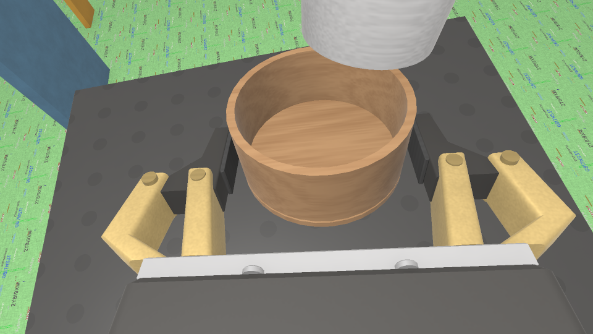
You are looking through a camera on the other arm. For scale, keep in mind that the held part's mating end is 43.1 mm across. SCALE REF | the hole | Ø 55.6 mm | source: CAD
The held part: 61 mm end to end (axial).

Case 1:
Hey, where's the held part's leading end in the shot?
(367,32)

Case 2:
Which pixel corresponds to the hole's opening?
(318,99)

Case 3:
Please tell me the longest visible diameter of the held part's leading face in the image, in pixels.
133

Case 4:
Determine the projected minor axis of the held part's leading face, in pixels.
65

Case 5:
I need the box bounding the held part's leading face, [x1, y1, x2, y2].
[301, 3, 433, 69]

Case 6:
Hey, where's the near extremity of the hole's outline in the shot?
(313,167)

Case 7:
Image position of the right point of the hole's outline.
(407,99)

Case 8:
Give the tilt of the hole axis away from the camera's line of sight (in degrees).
49

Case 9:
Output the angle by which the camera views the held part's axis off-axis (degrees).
63

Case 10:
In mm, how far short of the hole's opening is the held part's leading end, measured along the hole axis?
11.1 mm

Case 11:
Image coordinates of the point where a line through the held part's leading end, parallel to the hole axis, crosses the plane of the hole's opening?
(364,61)

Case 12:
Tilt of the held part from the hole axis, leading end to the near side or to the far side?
near side

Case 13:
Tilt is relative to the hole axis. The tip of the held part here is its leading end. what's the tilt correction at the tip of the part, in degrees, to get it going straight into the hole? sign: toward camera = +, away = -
-3°

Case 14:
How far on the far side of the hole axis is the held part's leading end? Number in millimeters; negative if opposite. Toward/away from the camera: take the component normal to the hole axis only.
20.2

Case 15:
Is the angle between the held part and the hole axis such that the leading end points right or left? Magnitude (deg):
7° left

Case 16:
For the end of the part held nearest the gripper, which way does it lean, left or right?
right
